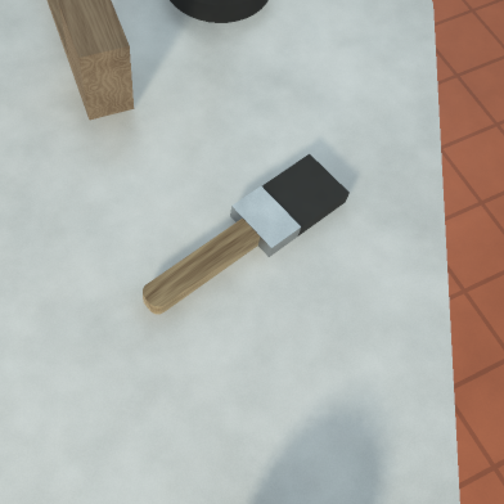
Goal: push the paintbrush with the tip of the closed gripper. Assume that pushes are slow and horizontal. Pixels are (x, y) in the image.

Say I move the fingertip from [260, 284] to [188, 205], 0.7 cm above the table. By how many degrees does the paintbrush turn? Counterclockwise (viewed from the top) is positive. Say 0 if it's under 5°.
-43
